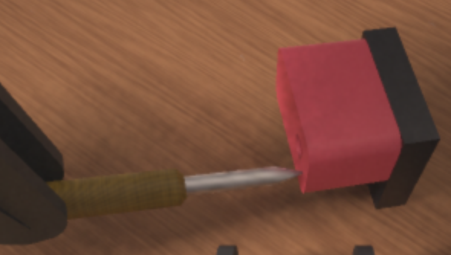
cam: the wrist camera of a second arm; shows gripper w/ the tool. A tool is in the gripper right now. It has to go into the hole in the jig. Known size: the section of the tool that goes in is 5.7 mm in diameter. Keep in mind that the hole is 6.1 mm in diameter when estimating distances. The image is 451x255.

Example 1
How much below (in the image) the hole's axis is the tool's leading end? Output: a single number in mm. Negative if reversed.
8

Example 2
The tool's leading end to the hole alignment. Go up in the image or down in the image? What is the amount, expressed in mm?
8 mm up

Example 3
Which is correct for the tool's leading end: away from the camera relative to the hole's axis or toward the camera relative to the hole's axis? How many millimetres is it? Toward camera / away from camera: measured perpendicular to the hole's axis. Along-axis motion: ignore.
Can't tell exactly from this view: probably between 7 mm toward and 4 mm away. I'd look again from closer, or from another side.

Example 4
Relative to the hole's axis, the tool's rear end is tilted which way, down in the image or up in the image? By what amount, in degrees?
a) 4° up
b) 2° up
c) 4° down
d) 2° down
b

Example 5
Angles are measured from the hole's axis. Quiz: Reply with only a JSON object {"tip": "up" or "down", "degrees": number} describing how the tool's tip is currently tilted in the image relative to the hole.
{"tip": "down", "degrees": 2}
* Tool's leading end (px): (302, 172)
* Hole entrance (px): (298, 146)
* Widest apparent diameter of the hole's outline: 20 px
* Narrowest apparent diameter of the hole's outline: 4 px
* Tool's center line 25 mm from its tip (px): (220, 182)
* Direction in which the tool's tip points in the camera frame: [0.96, -0.14, 0.23]
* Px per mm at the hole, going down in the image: 3.3

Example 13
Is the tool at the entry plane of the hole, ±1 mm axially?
Yes
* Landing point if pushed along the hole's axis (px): (303, 172)
